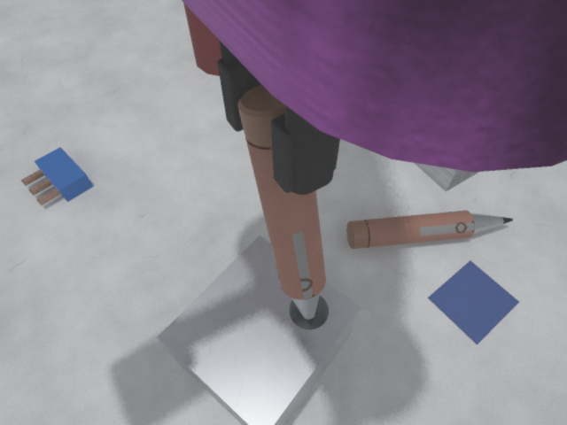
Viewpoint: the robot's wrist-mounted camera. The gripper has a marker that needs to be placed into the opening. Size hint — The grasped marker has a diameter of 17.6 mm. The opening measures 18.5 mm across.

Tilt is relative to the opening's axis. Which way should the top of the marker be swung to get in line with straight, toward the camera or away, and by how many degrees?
Toward the camera, 11°
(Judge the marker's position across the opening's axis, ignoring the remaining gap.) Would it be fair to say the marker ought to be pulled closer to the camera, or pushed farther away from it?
pushed
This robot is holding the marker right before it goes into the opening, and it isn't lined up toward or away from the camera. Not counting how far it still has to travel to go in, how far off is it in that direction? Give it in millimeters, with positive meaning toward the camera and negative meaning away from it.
+9.7 mm
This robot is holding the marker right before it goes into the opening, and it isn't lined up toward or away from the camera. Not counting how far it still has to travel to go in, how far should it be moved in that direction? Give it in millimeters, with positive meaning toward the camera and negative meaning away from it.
-9.7 mm
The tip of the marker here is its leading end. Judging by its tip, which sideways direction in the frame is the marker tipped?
Right
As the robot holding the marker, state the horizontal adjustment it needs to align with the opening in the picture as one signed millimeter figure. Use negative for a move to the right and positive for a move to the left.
+1.4 mm
